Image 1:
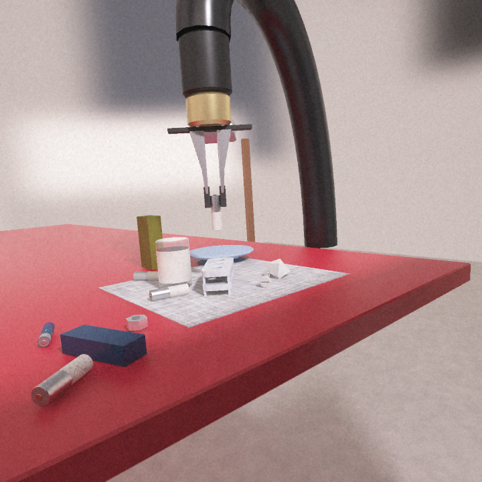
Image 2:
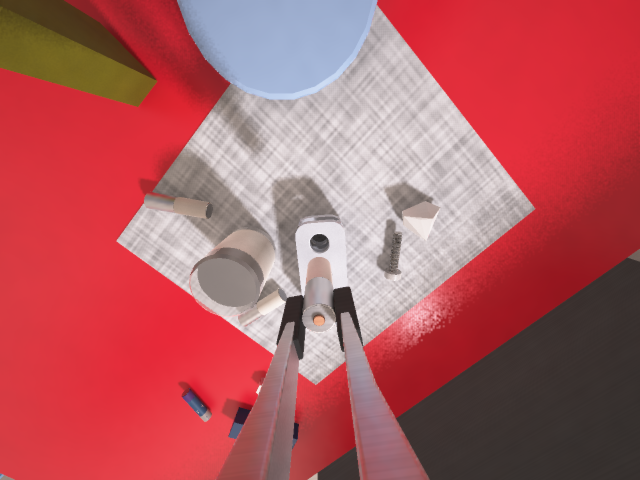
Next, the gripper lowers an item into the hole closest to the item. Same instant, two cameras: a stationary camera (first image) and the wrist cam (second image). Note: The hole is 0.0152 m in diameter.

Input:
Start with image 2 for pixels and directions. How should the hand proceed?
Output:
It's lined up and straight, so guide it straight in.

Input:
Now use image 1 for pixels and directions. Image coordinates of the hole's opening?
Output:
(219, 259)

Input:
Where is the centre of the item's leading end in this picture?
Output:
(217, 230)

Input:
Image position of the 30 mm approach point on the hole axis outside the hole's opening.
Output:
(218, 239)

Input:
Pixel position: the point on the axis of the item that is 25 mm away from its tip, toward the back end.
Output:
(216, 212)

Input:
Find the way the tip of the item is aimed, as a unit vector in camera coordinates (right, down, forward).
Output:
[0.06, 0.99, 0.14]

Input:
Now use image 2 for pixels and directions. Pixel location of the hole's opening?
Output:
(319, 243)

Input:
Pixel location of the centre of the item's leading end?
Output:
(319, 267)

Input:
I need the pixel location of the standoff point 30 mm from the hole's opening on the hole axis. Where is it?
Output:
(319, 258)

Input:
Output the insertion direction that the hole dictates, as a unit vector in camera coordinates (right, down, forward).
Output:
[0.00, -0.32, 0.95]

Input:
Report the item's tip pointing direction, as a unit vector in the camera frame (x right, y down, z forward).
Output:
[0.00, -0.32, 0.95]

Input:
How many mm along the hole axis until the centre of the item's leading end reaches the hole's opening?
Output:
43.9 mm

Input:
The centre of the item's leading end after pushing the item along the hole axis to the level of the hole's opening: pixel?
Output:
(319, 243)

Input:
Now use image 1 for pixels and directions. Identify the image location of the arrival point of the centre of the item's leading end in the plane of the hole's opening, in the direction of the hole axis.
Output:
(219, 259)
